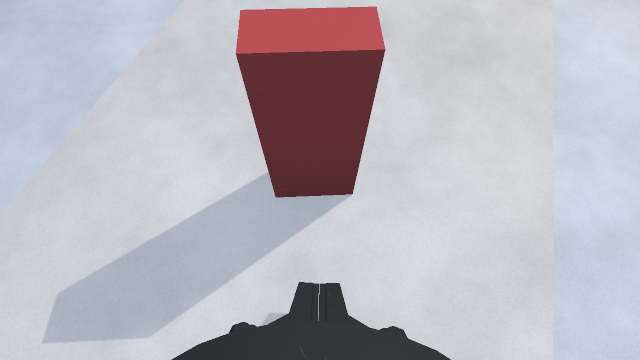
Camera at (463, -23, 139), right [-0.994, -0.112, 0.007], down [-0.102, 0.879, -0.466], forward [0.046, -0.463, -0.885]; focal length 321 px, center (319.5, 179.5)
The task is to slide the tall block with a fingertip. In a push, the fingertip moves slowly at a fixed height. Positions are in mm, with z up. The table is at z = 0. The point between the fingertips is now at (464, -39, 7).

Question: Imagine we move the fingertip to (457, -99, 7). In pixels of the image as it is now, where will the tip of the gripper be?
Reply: (348, 170)

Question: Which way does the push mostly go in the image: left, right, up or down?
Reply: up

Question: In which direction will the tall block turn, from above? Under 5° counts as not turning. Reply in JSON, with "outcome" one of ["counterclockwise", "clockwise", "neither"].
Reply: {"outcome": "counterclockwise"}

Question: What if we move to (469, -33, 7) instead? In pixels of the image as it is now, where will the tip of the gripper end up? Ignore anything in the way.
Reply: (302, 318)
